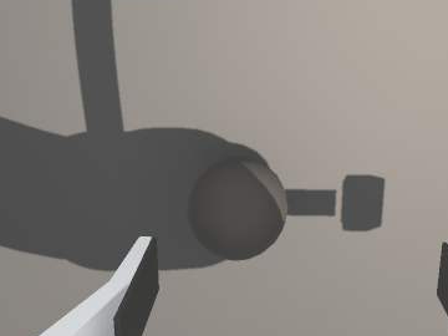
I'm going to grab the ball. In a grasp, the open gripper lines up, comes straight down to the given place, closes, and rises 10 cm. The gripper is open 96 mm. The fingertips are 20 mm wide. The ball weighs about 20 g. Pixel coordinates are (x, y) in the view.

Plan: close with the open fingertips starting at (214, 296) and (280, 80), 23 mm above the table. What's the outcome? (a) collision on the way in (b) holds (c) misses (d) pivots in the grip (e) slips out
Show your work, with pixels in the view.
Way in: clear.
The fingers overlap it by 17 mm from their tips.
Width at the pads: 38 mm
Once gripped, the pads press on it about 10° from head-on.
Weight: about 20 g
Center of mass: (237, 206), 1 mm horizontally from the middle of where it's gripped
The pads can hold that.
Answer: b
